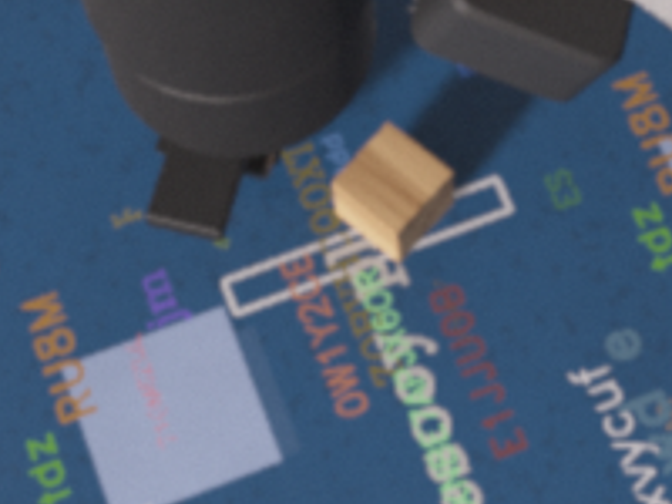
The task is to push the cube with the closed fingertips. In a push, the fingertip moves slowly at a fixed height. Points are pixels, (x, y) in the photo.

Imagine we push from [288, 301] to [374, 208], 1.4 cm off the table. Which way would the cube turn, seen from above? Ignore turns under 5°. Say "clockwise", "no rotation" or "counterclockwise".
no rotation
